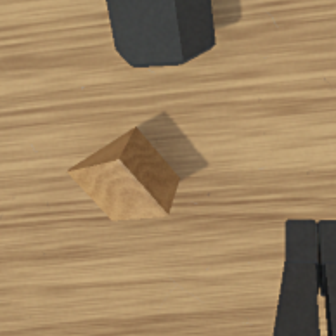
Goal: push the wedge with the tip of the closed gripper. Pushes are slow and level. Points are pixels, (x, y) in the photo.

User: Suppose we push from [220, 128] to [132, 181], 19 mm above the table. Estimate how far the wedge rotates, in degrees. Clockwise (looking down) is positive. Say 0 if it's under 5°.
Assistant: 0
